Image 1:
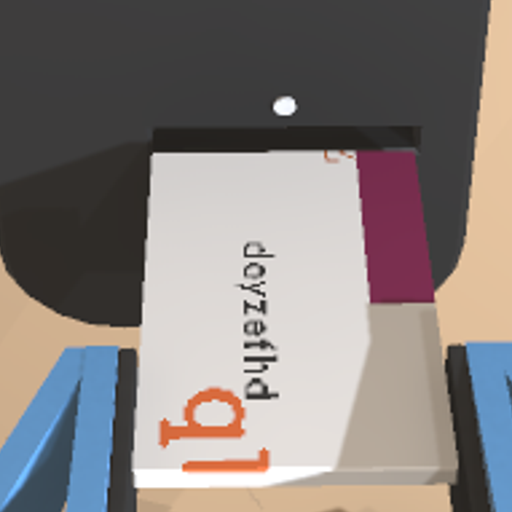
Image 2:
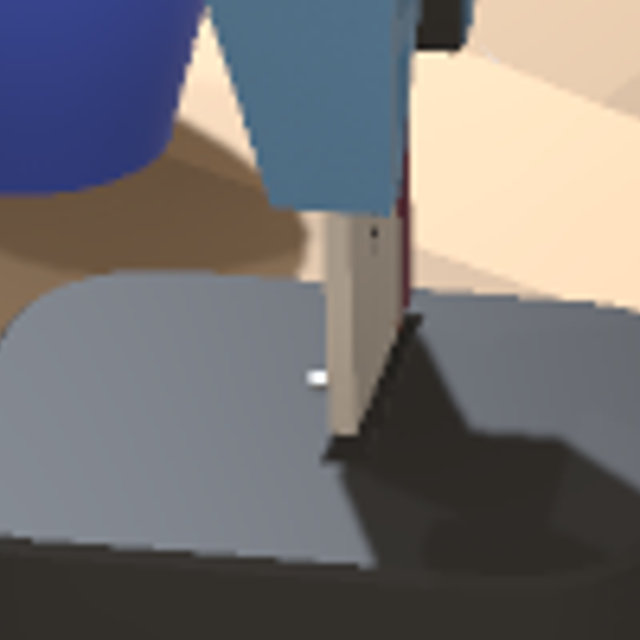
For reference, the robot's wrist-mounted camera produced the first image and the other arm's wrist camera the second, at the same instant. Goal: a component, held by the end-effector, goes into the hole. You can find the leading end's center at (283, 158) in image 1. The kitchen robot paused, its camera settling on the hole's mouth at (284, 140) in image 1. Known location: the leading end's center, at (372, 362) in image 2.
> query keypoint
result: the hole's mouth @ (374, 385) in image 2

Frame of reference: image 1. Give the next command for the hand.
It's lined up and straight, so guide it straight in.
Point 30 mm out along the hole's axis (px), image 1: (295, 428)
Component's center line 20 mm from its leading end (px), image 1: (290, 341)
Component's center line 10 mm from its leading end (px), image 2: (369, 256)
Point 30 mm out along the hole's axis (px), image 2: (366, 59)
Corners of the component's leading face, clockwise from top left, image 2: (389, 293), (413, 295), (355, 436), (329, 434)
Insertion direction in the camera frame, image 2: [-0.04, 0.89, 0.45]
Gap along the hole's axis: 0.0023 m
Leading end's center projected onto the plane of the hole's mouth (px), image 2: (373, 386)
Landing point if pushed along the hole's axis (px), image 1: (282, 140)
